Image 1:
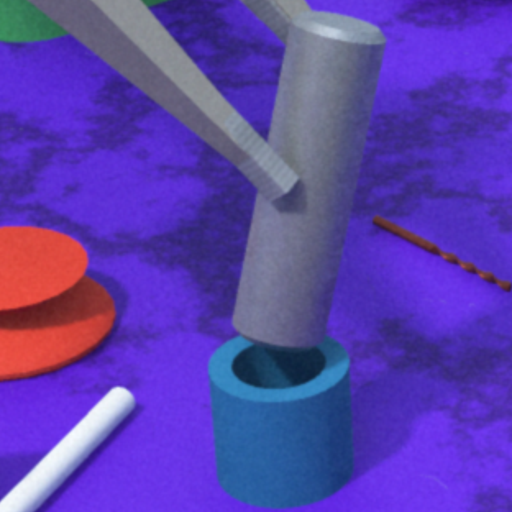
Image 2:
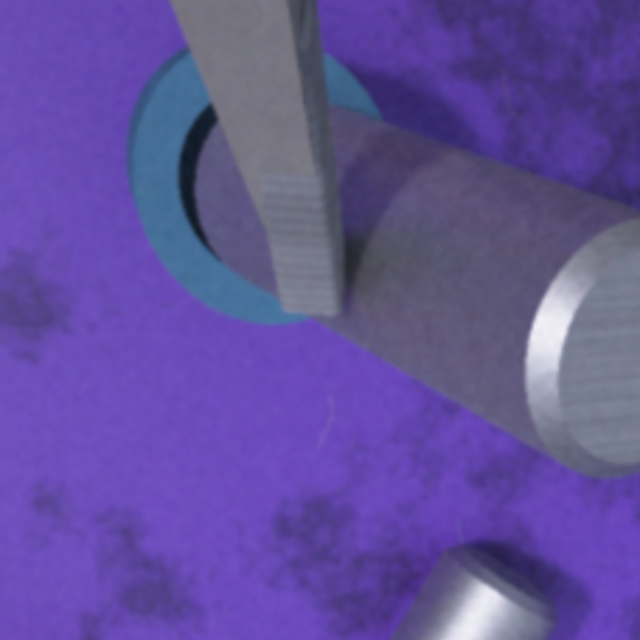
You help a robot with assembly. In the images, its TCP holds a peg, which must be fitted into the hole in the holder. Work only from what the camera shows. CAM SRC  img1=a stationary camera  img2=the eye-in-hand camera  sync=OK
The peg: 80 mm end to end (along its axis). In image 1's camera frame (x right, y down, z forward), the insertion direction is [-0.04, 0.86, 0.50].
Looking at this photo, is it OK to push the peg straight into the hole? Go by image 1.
Not yet. Tilt the peg's rear end 14 deg left and 12 deg toward the camera, pivoting on its tip. Then guide it straight in.
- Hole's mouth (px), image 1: (278, 363)
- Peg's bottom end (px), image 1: (277, 337)
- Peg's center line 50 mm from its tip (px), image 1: (316, 144)
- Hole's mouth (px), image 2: (268, 185)
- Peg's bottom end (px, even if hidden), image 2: (274, 189)
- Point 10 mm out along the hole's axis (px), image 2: (277, 191)
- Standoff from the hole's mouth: 8 mm
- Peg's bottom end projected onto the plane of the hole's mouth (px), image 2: (268, 184)
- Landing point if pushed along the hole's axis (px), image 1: (278, 363)

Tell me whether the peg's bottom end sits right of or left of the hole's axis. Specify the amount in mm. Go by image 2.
0 mm

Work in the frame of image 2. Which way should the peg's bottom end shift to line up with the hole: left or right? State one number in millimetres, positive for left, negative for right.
0
